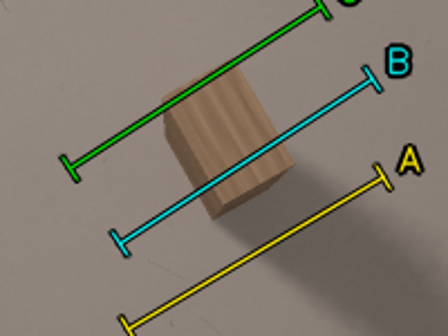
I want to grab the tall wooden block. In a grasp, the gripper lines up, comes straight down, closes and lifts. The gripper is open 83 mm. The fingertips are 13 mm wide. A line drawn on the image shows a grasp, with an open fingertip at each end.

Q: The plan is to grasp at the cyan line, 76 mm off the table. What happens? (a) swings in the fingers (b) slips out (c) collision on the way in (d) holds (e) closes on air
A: d
